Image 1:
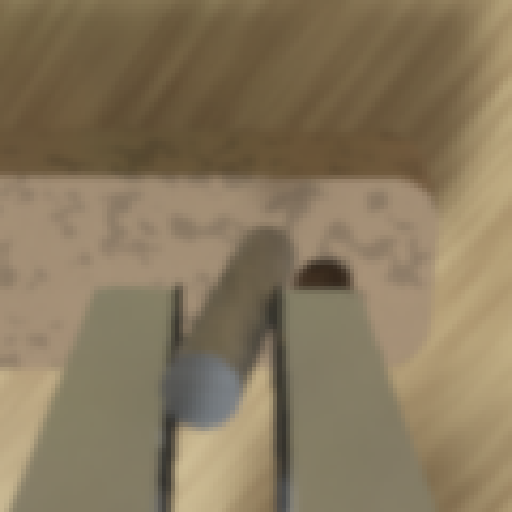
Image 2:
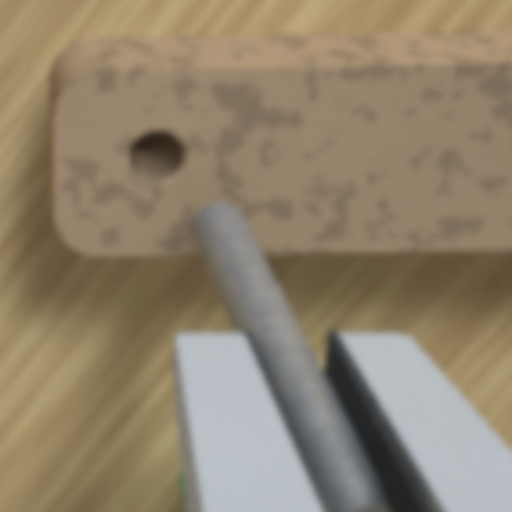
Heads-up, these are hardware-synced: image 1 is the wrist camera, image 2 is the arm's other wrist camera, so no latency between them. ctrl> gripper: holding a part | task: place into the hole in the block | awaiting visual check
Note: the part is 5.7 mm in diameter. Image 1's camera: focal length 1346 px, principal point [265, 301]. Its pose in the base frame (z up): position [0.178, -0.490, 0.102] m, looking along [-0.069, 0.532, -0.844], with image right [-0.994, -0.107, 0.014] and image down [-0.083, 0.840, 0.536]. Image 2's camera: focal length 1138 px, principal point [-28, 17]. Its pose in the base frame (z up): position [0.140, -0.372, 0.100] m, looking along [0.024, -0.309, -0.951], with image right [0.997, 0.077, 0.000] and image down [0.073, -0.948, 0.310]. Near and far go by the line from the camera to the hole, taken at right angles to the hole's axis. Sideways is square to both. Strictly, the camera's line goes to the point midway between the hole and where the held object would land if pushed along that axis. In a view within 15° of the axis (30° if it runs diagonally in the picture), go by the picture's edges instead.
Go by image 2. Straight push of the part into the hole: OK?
No. Tilt the part's tail end 3 deg left and 17 deg towards the camera, pivoting on its leading end. Move the part 3 mm left and 7 mm towards the camera. Then guide it straight in.
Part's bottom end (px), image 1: [266, 254]
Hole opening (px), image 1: [323, 284]
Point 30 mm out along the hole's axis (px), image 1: [342, 483]
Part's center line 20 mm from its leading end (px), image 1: [234, 322]
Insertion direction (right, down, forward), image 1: [-0.01, -0.54, 0.84]
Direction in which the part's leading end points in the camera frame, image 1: [0.13, -0.30, 0.94]
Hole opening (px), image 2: [156, 158]
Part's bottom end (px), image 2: [215, 223]
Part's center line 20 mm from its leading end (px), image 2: [288, 374]
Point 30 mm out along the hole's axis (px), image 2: [213, 315]
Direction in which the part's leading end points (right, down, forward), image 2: [-0.15, -0.53, 0.83]
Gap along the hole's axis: 4 mm
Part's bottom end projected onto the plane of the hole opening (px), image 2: [208, 205]
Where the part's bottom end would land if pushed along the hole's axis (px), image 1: [266, 234]
